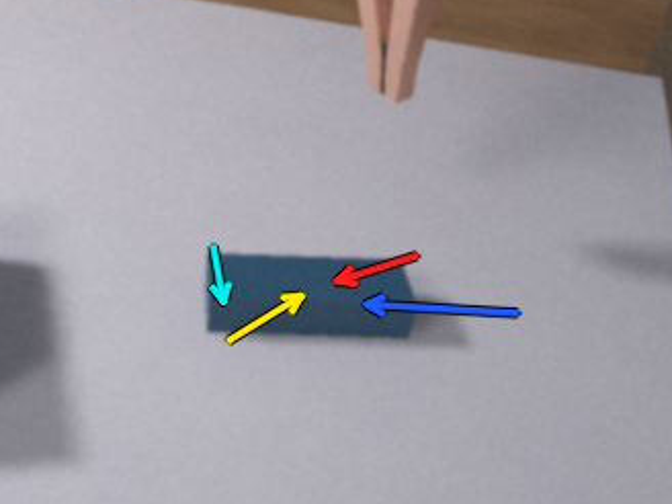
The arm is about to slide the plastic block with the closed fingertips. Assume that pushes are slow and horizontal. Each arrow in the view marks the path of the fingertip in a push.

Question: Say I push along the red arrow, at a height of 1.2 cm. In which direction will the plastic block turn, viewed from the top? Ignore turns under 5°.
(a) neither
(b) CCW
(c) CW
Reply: c
